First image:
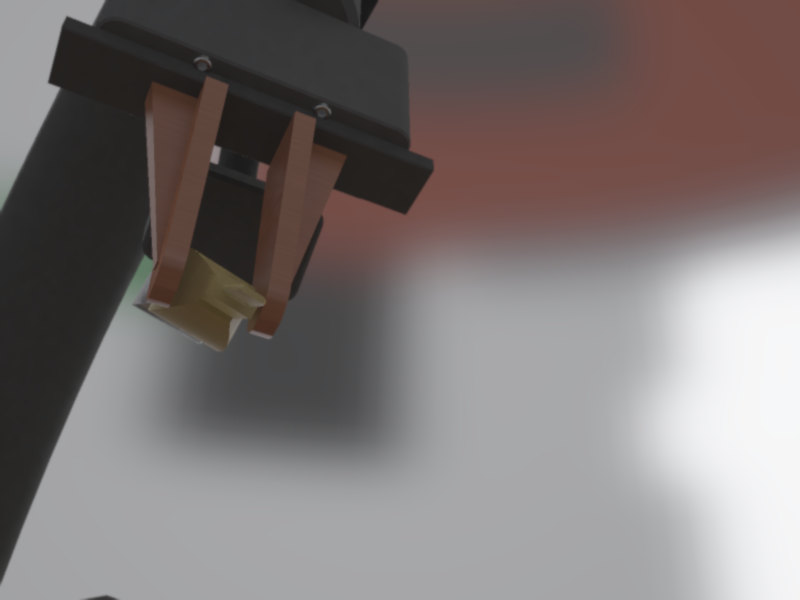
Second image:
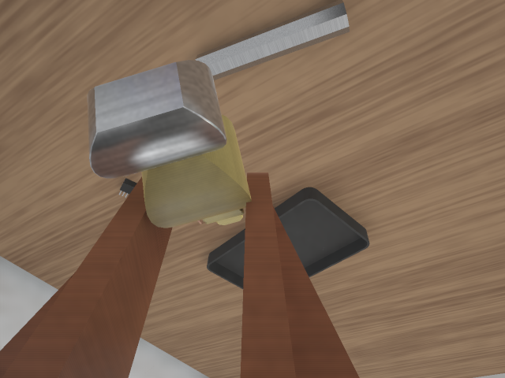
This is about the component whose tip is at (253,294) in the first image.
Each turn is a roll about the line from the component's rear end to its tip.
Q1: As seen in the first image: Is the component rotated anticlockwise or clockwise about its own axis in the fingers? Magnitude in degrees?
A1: 13 degrees clockwise
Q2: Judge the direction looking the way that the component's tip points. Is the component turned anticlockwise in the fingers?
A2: Yes
